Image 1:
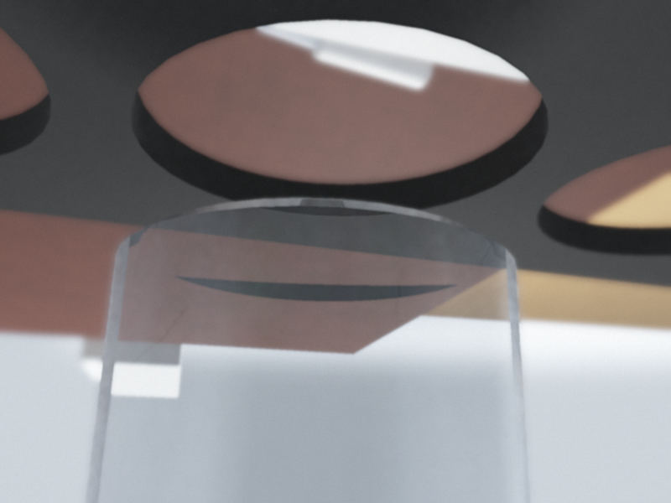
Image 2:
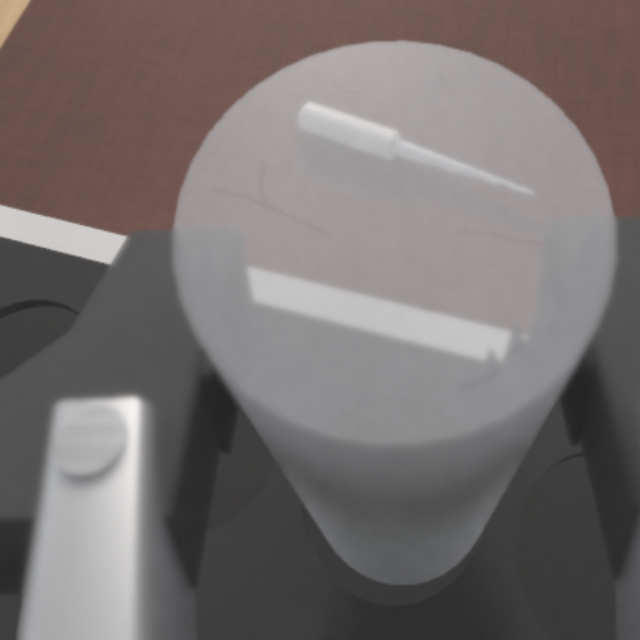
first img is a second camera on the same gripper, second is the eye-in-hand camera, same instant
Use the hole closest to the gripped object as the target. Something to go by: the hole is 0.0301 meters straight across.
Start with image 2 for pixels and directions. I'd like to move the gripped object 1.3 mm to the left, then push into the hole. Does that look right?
Yes. It's already straight, so go ahead.
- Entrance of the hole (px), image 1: (338, 146)
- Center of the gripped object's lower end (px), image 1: (316, 262)
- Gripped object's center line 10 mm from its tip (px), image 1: (312, 405)
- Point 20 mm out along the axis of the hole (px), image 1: (332, 421)
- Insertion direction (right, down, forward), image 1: [0.02, -0.95, 0.30]
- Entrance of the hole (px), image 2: (393, 492)
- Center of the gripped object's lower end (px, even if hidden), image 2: (401, 478)
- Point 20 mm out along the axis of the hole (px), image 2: (391, 467)
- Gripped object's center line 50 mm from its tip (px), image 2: (398, 383)
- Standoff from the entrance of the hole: 8.9 mm
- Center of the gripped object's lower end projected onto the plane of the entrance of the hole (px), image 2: (401, 489)
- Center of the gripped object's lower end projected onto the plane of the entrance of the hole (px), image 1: (320, 148)
